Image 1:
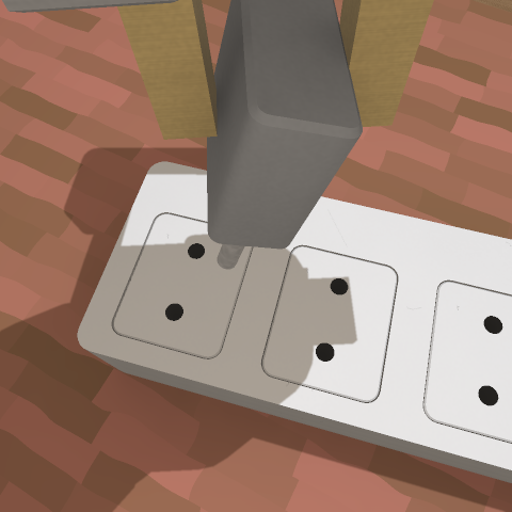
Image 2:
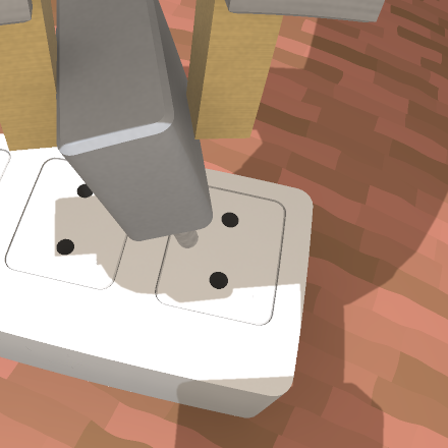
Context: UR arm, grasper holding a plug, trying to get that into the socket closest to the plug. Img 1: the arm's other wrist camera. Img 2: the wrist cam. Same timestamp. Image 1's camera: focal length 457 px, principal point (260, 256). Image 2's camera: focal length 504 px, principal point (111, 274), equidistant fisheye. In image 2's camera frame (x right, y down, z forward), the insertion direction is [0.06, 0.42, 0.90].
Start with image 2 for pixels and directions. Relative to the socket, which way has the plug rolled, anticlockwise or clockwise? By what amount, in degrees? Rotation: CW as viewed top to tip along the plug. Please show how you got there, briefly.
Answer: Across its tip, its midline runs from (173, 201) to (192, 197)
Matched to the socket, that would run from (173, 198) to (192, 200)
So it's rolled about 18° anticlockwise
=> 18° anticlockwise

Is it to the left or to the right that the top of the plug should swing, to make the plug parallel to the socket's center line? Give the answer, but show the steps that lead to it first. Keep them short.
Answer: Tip at (182, 199)
30 mm back along its center line: (143, 119)
If it were straight, that would be at (192, 101)
The difference has a component of 43.6 px to the left
At about 5.99 px/mm, that's 43.6 / 5.99 = 7.3 mm
Its top leans asin(7.3 / 30) = 14° that way, so its tip points to the right
=> right

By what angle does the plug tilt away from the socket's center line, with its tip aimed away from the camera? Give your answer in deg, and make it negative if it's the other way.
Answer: 10

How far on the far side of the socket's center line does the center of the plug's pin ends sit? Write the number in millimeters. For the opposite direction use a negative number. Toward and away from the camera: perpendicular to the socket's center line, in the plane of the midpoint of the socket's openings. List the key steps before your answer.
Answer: Image 2: tip at (182, 199), socket at (224, 249)
Image 1: tip at (225, 224), socket at (185, 280)
Let g be the gap along the axis, d the offset away from image 2's camera, and s the offset to the right in image 2
s ≈ -12.2 mm
In image 2 it looks 7.7 mm out along the axis: 0.49 g + 0.87 d + 0.08 s = 7.7
In image 1 it looks 8.0 mm out along the axis: 0.39 g - 0.7 d + 0.6 s = 8.0
Solving: g = 28.4 mm, d = -6.0 mm
=> -6.0

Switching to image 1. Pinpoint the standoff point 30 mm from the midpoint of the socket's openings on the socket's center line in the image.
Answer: (164, 232)

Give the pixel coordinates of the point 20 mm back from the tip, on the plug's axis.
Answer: (246, 168)

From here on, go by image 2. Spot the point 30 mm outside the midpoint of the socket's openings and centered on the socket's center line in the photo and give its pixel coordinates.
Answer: (242, 184)

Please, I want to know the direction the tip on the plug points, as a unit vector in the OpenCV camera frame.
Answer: [0.33, 0.31, 0.89]

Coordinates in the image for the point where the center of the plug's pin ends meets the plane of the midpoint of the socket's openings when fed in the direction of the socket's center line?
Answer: (176, 259)

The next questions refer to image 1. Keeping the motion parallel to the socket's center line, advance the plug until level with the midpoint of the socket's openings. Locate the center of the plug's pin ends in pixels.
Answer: (233, 271)

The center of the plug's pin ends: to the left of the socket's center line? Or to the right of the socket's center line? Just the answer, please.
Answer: right

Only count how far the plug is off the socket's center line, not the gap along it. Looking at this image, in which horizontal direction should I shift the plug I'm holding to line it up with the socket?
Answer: To the left.
